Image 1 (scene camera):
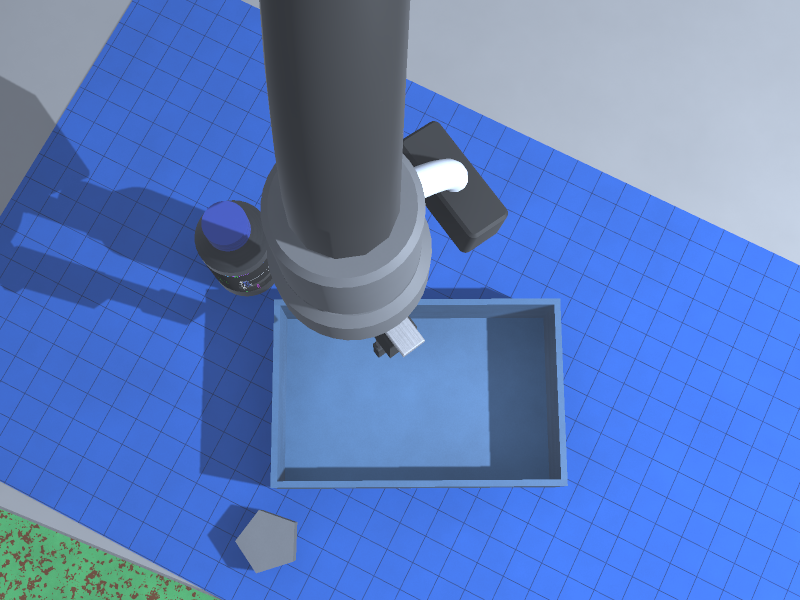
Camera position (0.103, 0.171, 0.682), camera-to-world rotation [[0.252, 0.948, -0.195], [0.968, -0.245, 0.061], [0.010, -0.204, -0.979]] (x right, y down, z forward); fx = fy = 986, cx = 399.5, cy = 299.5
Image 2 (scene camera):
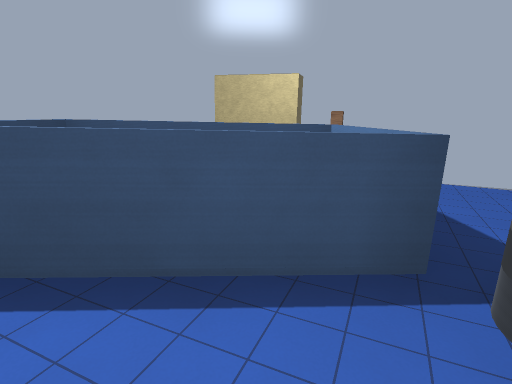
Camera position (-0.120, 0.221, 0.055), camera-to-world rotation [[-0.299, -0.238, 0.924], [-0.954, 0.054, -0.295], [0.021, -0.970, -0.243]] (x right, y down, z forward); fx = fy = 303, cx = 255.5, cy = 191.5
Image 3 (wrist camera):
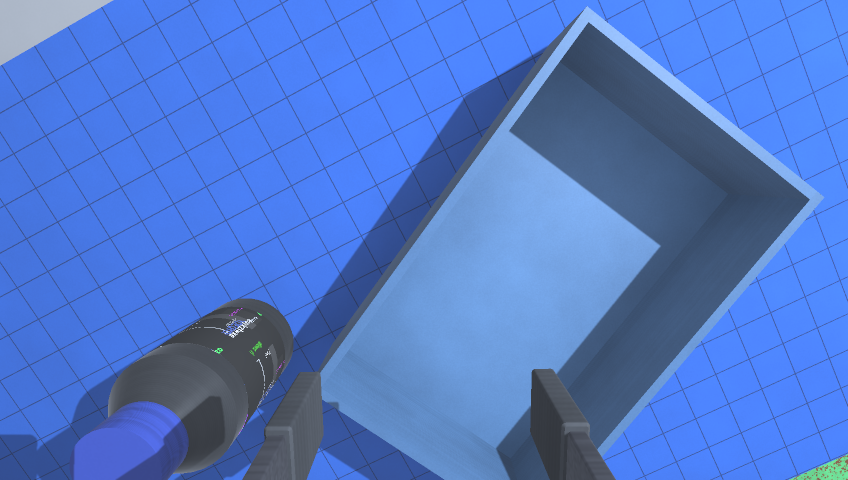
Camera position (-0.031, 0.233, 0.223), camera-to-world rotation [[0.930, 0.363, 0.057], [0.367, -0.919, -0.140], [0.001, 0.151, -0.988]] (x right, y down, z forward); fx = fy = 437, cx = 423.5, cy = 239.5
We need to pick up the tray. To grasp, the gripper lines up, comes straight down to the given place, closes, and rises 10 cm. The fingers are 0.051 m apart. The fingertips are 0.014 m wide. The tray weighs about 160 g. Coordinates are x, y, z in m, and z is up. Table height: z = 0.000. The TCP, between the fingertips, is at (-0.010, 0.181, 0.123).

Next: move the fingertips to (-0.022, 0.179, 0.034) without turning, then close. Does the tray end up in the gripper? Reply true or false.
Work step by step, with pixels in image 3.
Open fingertips: (341, 295) and (455, 294)
Their height above the table: 0.034 m
Way in: clear.
The fingers overlap it by 0.016 m from their tips.
Width at the pads: 0.015 m
Once gripped, the pads press on it head-on.
Weight: about 160 g
Center of mass: (536, 277), 0.074 m horizontally from the middle of where it's gripped
The pads can hold that.
Answer: true

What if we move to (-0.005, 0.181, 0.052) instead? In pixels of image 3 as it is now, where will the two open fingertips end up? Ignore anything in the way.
(373, 316) and (498, 314)

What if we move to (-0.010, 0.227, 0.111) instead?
(393, 224) and (590, 221)

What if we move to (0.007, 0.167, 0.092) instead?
(381, 409) and (539, 407)

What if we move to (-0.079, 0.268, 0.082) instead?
(234, 4) and (403, 2)
